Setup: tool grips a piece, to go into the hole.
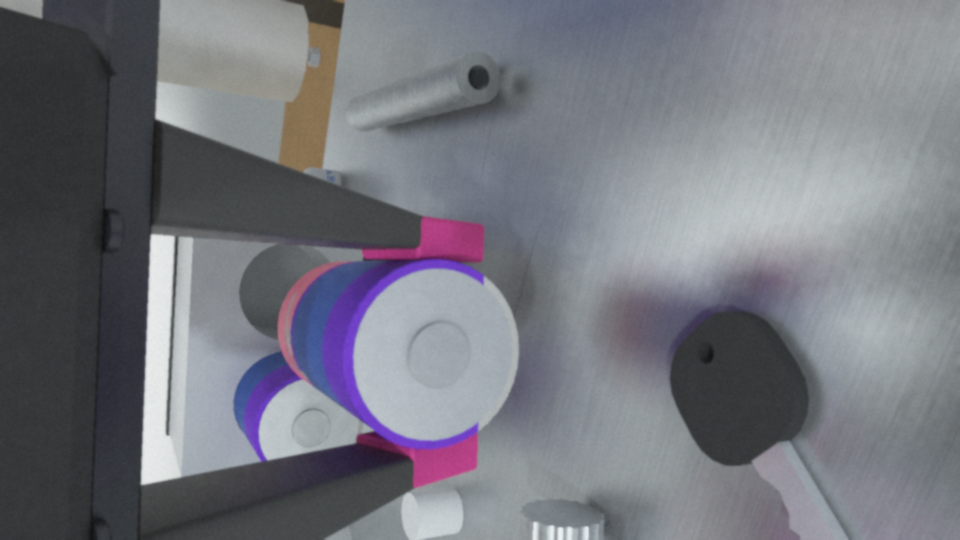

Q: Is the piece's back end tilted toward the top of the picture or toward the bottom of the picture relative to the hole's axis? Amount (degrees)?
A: Up, 4°

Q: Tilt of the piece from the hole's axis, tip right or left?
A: Right

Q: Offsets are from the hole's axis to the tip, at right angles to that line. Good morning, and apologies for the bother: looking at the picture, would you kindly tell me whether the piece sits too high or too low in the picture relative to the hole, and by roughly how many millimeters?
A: Too low, by 2.0 mm

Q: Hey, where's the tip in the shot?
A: (344,326)

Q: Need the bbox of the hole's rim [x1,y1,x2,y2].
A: [239, 242, 339, 340]

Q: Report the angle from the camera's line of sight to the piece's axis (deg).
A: 16°

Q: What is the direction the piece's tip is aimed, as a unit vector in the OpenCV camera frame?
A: [-0.45, -0.01, 0.90]

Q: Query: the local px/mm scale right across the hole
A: 3.0

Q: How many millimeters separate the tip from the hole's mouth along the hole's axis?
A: Can't tell exactly from nearly end-on: probably 58 to 82 mm. A look from the side would settle it.

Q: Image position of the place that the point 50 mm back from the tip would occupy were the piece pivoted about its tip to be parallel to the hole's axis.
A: (424,365)

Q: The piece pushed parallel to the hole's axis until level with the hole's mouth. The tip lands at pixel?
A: (286,297)

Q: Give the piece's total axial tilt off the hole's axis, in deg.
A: 5°
